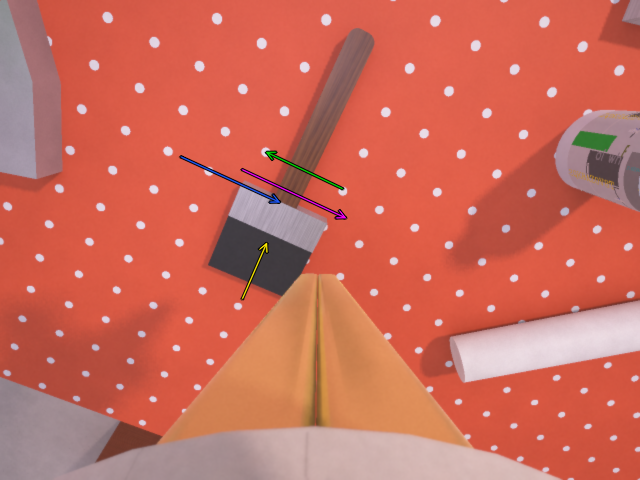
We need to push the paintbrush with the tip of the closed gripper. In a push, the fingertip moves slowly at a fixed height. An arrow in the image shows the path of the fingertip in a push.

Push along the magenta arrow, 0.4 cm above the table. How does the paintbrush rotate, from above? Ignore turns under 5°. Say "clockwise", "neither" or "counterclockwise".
clockwise

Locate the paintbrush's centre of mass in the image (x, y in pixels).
[285, 203]
